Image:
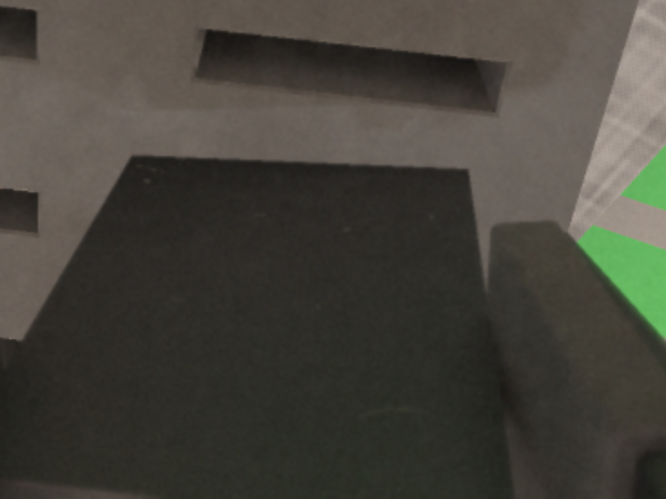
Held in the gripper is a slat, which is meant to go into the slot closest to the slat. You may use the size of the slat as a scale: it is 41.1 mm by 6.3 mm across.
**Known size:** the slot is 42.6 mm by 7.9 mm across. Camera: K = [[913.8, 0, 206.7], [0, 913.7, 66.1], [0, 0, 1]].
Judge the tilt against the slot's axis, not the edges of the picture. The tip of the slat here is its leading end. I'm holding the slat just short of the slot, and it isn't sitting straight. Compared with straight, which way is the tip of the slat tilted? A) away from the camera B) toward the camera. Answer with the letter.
A

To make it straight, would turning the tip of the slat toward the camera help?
Yes

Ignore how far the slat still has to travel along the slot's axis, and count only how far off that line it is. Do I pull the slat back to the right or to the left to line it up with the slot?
right

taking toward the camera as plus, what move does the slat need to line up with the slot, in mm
+5.4 mm

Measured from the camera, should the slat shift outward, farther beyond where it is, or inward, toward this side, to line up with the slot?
Inward

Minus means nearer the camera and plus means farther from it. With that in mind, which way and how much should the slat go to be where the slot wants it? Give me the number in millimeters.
-5.4 mm

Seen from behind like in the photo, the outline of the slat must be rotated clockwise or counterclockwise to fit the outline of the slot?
clockwise

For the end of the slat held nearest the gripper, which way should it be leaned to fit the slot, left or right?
right
